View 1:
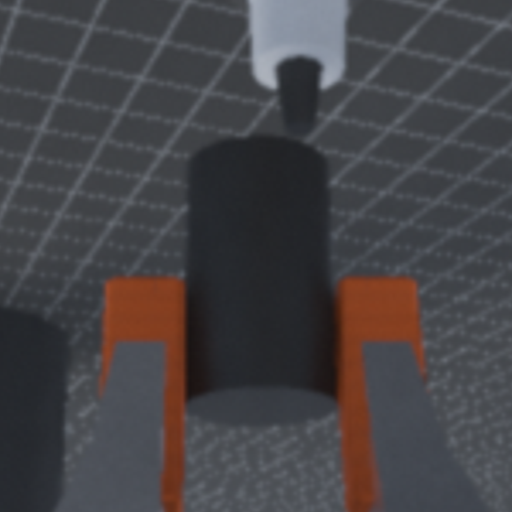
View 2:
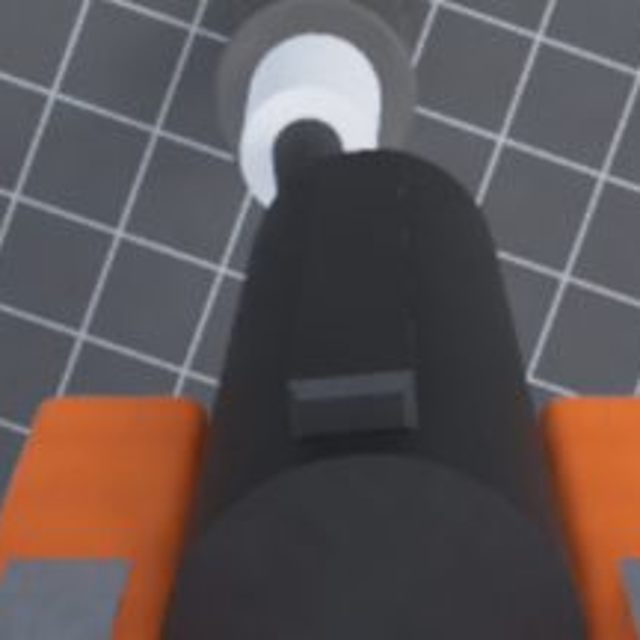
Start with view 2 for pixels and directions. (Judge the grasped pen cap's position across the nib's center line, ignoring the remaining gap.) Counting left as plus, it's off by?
-5.5 mm
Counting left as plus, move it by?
5.5 mm
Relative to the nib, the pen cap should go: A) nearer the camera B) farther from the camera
A
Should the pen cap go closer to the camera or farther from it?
Closer
